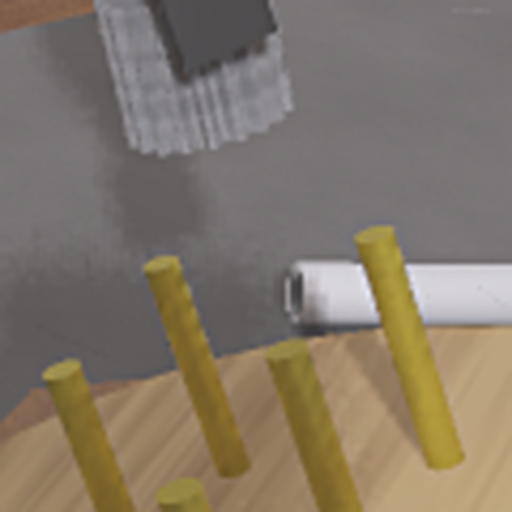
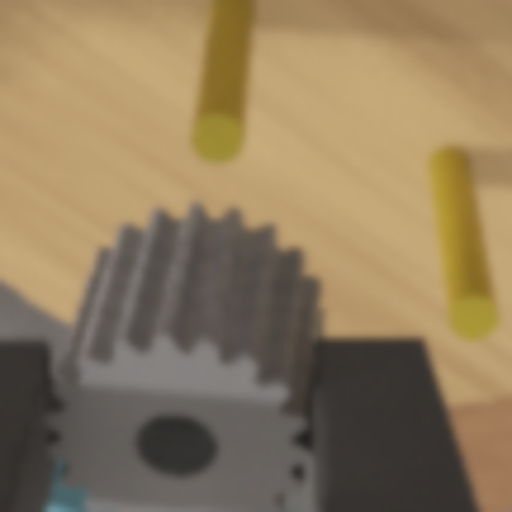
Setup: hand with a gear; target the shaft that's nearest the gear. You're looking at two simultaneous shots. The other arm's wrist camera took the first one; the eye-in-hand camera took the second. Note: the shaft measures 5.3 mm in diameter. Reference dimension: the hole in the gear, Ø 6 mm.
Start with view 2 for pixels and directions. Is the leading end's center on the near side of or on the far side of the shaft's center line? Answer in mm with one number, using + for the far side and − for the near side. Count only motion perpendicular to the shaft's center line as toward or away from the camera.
0
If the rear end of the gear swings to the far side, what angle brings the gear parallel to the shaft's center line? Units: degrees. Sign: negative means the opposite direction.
-5.1
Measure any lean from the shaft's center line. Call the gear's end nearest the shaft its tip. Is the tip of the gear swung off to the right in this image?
Yes.
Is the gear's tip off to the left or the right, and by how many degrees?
The right, 3.1°
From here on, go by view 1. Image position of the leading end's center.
x=209, y=121
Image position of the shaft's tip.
x=285, y=349
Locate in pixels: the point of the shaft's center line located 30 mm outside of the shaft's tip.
x=210, y=128
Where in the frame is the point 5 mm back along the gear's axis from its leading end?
x=200, y=82
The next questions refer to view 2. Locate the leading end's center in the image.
x=205, y=304
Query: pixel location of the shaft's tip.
x=217, y=139
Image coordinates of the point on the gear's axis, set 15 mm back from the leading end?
x=180, y=423
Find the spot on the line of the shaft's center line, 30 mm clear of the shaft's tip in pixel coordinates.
x=199, y=297
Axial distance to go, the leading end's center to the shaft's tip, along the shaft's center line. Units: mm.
31 mm
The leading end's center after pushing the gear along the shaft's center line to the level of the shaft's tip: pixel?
x=223, y=141
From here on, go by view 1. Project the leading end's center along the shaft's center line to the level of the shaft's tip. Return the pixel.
x=286, y=347
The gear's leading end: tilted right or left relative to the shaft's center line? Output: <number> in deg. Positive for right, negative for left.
-5.2
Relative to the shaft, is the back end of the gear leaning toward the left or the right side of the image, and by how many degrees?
Toward the right side, 5.2 degrees
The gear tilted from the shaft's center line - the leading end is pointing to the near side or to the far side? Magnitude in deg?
Far side, 3.0°
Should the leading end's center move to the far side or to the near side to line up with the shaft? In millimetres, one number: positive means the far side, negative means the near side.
-1
